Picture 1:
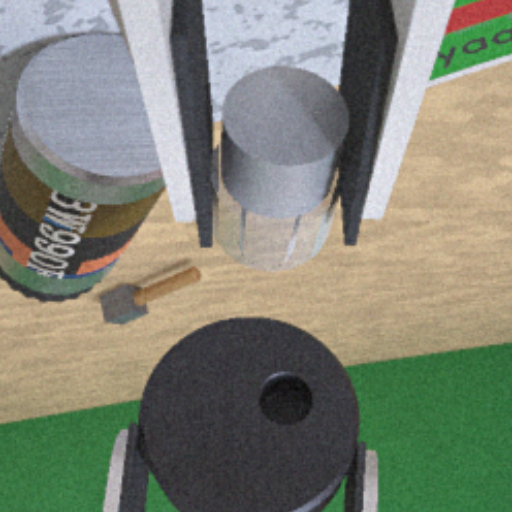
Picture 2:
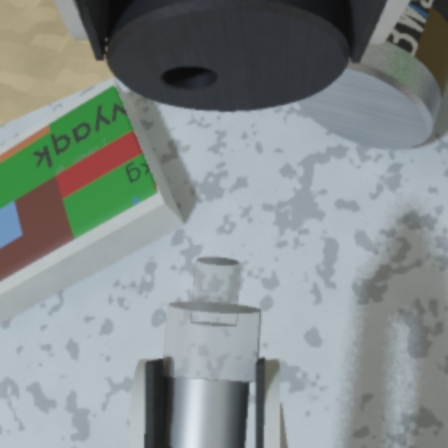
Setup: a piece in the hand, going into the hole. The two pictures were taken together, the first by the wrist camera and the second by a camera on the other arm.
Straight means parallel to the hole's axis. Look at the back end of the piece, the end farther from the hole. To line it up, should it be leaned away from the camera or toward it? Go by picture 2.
Away

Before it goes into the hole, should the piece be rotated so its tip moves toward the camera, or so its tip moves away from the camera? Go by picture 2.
It should be rotated so its tip moves toward the camera.

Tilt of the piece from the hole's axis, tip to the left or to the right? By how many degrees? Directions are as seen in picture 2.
4° right

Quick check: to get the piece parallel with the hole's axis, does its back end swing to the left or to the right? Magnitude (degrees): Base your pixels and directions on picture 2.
4° right

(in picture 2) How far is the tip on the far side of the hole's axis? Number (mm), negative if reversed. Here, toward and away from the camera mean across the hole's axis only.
14
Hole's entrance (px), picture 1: [286, 398]
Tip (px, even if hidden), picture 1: [266, 244]
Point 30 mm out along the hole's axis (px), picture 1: [291, 330]
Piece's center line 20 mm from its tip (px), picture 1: [276, 177]
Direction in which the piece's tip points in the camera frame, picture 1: [-0.06, 0.19, 0.98]
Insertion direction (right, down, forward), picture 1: [0.01, 0.26, 0.96]
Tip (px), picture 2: [217, 261]
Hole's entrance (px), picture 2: [189, 79]
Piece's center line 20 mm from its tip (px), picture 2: [210, 369]
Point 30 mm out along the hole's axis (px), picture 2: [188, 250]
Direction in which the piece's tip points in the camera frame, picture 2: [0.07, -0.96, 0.28]
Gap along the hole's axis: 30 mm
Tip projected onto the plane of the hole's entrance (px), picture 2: [217, 109]
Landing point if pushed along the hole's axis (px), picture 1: [266, 324]

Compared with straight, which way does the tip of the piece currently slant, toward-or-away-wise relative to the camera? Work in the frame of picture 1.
Away from the camera

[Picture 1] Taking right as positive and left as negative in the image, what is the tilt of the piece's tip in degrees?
-4°

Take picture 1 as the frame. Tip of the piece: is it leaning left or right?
Left.
